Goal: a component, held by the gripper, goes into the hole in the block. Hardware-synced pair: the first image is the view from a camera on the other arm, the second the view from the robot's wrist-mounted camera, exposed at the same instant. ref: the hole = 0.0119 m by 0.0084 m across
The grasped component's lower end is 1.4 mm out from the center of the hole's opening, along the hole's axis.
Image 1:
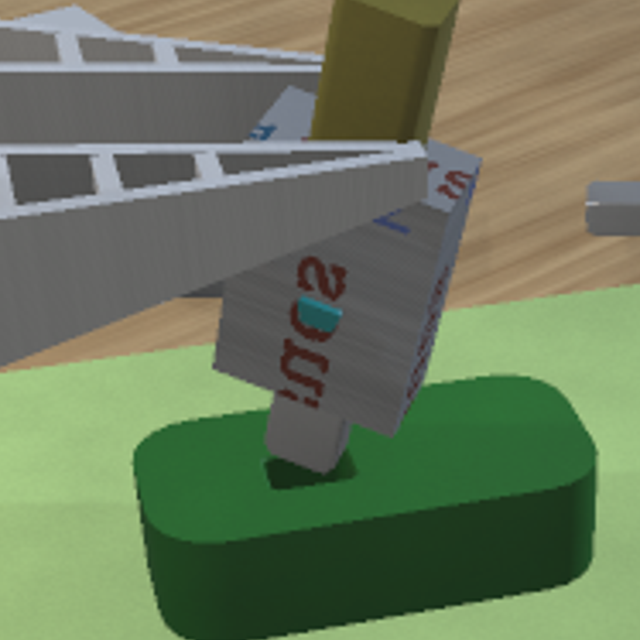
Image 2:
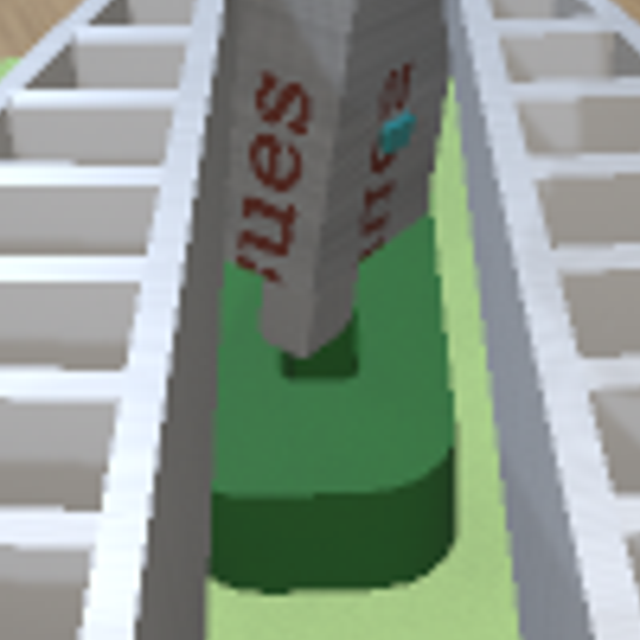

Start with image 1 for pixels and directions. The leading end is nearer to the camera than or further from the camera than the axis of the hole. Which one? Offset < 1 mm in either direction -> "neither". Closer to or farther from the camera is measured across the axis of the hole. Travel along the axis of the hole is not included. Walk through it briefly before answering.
Image 1: leading end at (304, 452), hole at (308, 467)
Image 2: leading end at (303, 335), hole at (320, 342)
Let g be the gap along the axis, d the offset away from image 1's camera, and s the offset to the right in image 1
s ≈ -0.4 mm
In image 1 it looks 2.1 mm out along the axis: 0.84 g + 0.54 d = 2.1
In image 2 it looks -1.8 mm across the axis (right is positive): -0.98 d + 0.22 s = -1.8
Solving: g = 1.4 mm, d = 1.7 mm
Answer: further
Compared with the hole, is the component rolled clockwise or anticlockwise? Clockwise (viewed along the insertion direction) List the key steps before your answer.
Across its leading end, its midline runs from (275, 441) to (332, 463)
Matched to the hole, that would run from (274, 452) to (333, 452)
So it's rolled about 32° clockwise
Answer: clockwise
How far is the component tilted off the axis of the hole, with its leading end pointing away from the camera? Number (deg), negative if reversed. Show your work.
If it were straight, the component would be seen about 58° from end-on
It's seen about 50° from end-on
Its top leans 58 - 50 = 8° nearer to the camera, so its leading end points further from the camera
Answer: 8
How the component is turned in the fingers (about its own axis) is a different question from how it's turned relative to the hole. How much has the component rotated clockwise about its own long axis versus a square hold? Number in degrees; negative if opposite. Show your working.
Across its leading end, its midline runs from (275, 441) to (332, 463)
Square in the fingers, that would run from (274, 451) to (333, 452)
So it's rolled about 31° clockwise
Answer: 31
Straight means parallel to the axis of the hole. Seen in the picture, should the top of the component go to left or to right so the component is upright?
left
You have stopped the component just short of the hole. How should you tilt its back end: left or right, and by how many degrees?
Left, 12°
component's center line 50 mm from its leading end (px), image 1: (368, 144)
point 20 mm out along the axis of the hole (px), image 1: (298, 341)
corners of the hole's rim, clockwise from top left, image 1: (261, 458), (342, 445), (356, 476), (272, 489)
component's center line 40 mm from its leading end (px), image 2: (350, 18)
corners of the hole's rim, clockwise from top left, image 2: (284, 310), (354, 307), (357, 376), (283, 379)
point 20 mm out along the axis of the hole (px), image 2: (308, 210)
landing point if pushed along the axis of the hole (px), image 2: (304, 343)
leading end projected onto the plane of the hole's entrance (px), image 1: (304, 460)
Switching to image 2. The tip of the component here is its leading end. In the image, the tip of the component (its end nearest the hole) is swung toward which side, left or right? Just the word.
left
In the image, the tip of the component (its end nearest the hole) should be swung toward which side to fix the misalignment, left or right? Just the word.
right
